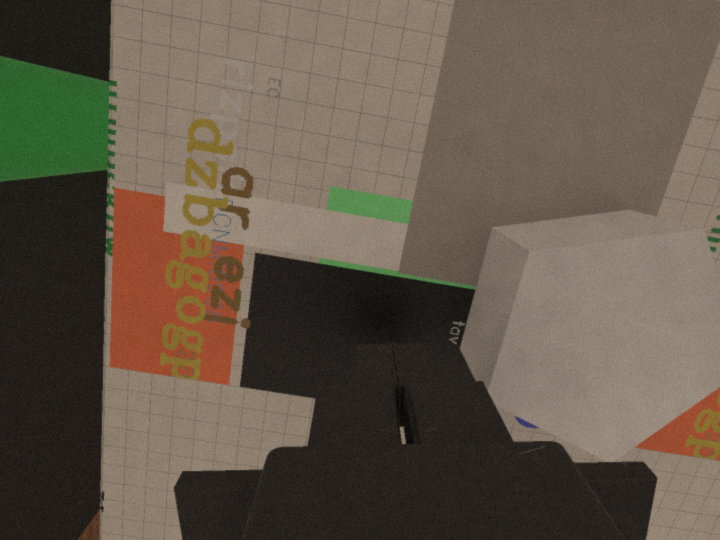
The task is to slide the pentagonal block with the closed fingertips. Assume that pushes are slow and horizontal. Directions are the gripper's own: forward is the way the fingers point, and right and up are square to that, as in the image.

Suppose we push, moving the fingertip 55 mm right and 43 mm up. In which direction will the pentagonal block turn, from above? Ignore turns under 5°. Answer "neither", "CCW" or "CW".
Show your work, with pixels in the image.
The push goes from (391, 359) to (552, 240).
In the image, it goes mostly right.
The center of mass is at (584, 324). Projected to the push's height, it's at (578, 319).
The push's line passes above the center of mass.
Pushing right, above the center of mass, turns it clockwise.
Answer: CW
